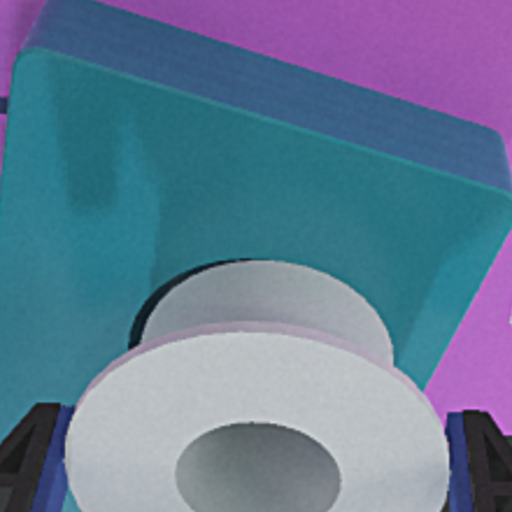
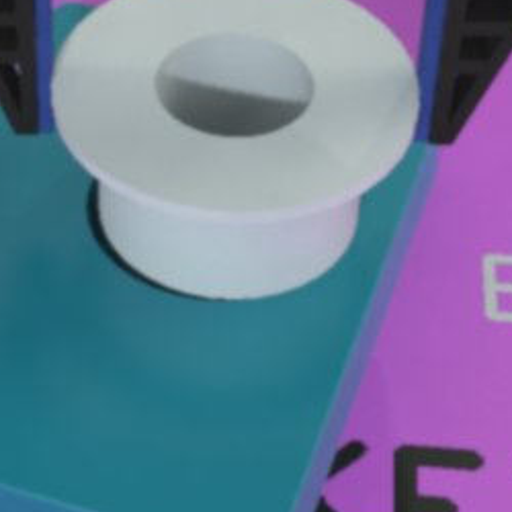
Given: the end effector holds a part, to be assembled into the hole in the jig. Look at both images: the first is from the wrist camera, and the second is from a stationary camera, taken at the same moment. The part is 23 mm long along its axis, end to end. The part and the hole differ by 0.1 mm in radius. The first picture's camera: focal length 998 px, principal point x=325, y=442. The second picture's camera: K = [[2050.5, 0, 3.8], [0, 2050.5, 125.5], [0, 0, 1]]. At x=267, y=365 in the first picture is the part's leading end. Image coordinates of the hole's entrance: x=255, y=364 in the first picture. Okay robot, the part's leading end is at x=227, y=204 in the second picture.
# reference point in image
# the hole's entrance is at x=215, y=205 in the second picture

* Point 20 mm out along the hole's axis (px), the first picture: x=245, y=463
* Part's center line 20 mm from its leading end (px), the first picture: x=259, y=464
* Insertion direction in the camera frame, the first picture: [0.01, -0.71, 0.70]
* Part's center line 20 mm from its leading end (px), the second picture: x=233, y=100
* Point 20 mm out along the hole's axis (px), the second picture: x=219, y=101
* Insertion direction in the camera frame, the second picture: [0.04, 0.74, 0.67]
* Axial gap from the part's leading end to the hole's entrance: 0 mm
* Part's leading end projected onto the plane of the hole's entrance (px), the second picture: x=227, y=206
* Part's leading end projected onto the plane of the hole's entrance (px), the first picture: x=267, y=364
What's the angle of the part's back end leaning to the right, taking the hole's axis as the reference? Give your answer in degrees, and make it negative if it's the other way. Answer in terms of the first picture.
0
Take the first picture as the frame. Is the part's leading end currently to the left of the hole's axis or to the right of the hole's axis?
Right
